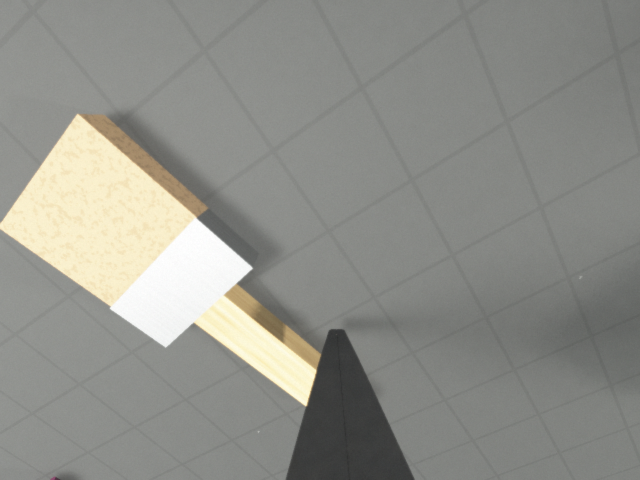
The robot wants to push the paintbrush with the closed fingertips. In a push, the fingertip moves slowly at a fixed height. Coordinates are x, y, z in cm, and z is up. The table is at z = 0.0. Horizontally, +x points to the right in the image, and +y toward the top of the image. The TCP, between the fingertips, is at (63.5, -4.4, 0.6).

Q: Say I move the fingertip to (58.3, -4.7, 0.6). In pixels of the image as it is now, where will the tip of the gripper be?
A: (215, 339)

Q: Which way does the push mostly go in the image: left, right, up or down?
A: left

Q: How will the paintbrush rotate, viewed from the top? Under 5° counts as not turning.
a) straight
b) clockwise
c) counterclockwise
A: b

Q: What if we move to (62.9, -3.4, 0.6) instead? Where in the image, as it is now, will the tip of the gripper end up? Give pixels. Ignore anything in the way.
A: (321, 315)

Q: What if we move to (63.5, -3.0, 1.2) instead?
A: (338, 314)

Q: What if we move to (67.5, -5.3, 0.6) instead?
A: (427, 351)
